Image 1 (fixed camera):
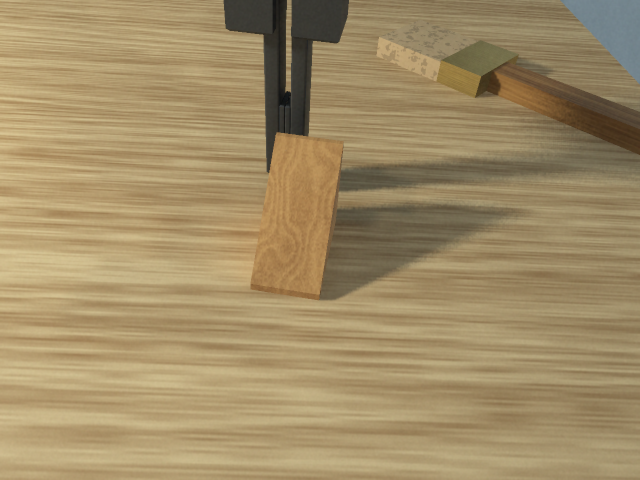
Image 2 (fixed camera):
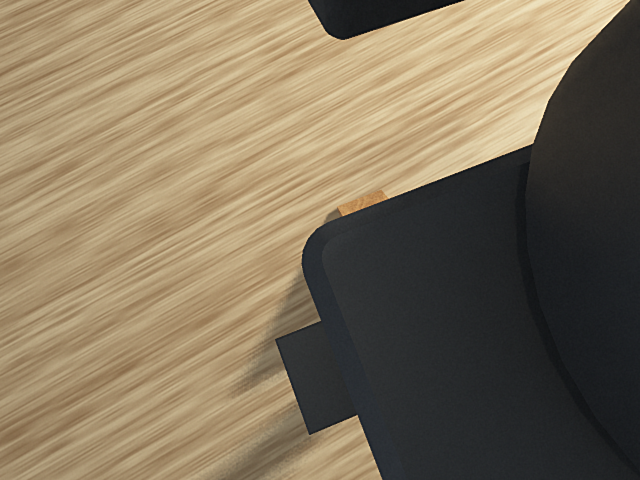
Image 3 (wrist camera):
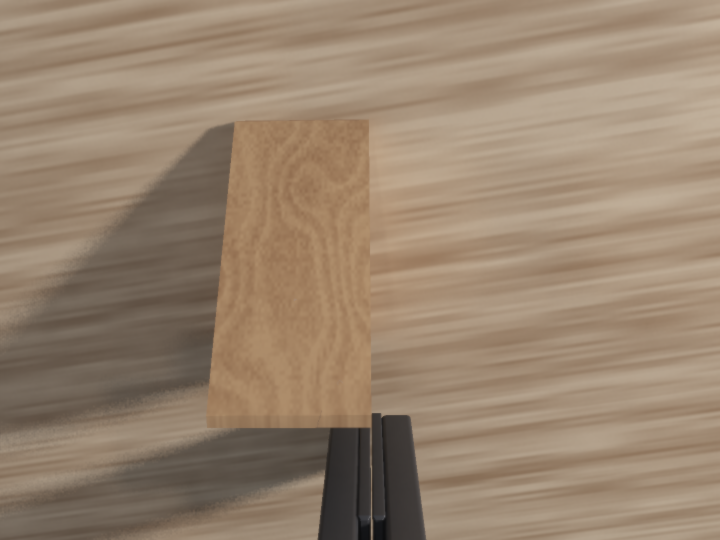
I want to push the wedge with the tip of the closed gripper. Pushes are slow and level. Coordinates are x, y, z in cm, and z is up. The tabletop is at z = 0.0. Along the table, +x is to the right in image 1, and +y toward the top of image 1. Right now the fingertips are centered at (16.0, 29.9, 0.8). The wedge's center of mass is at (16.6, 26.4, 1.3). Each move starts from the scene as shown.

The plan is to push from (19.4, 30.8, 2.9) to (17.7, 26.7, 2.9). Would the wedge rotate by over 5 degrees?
Yes.

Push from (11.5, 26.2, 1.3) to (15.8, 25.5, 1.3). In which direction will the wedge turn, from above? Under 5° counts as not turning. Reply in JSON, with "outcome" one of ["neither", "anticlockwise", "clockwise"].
{"outcome": "anticlockwise"}

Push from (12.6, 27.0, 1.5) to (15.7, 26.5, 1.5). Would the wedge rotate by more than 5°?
No

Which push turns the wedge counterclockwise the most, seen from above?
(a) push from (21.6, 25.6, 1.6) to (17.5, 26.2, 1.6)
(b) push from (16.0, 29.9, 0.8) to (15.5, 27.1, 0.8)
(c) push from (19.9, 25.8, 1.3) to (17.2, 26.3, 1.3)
(b)

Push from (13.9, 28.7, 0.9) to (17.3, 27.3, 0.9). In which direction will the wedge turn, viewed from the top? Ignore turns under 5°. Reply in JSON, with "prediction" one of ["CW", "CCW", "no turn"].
{"prediction": "CW"}

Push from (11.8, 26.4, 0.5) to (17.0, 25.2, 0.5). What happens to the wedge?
It slides, and turns counterclockwise by about 50° (seen from above).

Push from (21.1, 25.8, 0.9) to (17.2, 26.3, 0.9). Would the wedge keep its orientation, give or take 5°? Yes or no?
Yes

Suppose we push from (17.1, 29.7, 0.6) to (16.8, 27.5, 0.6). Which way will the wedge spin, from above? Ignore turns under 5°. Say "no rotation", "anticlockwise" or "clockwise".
no rotation

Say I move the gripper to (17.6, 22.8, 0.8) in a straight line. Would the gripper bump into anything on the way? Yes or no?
Yes

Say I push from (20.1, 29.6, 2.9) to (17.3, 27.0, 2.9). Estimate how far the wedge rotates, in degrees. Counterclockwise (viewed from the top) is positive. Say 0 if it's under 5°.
0

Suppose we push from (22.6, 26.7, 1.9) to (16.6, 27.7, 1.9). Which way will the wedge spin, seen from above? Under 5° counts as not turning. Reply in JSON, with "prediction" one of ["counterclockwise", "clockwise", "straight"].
{"prediction": "counterclockwise"}

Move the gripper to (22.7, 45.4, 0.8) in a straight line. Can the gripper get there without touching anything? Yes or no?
No

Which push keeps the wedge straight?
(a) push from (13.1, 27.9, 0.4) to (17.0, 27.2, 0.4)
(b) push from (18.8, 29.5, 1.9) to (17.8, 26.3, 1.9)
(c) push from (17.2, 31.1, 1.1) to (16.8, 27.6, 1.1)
(c)
